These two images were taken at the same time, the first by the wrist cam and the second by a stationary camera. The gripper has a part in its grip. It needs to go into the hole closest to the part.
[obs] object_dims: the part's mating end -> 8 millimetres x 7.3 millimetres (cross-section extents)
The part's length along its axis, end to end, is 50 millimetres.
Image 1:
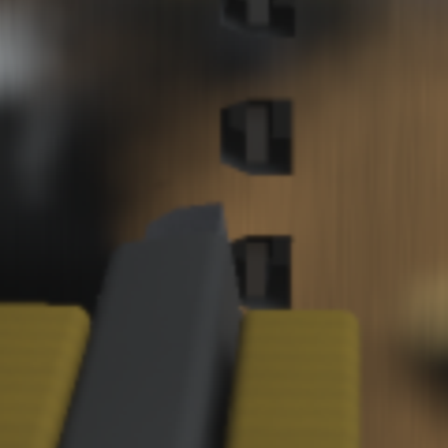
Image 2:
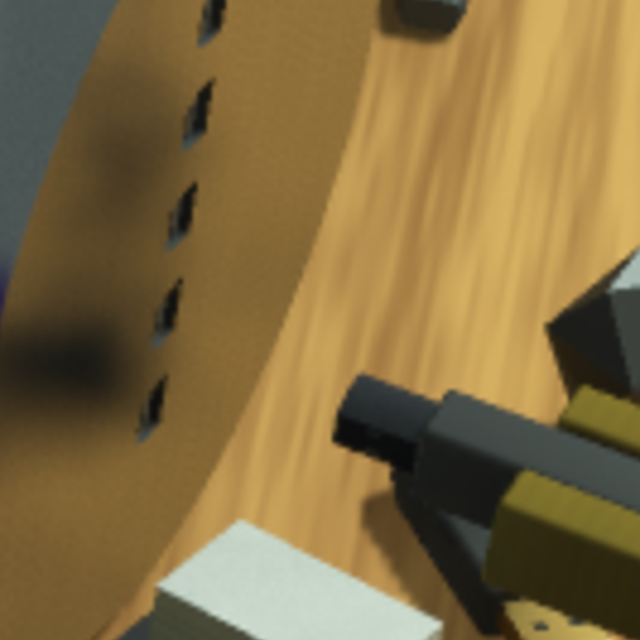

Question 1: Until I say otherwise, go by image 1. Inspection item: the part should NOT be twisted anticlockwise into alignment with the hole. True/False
True
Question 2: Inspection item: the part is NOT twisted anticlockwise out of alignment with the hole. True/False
False
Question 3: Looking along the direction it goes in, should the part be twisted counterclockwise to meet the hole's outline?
No.
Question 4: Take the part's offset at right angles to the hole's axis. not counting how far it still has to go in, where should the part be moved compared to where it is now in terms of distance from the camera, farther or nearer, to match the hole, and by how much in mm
nearer, 1.8 mm
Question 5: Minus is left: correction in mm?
4.0 mm
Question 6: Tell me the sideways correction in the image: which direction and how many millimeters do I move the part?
Right, 4.0 mm
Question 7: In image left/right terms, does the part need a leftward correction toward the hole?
No
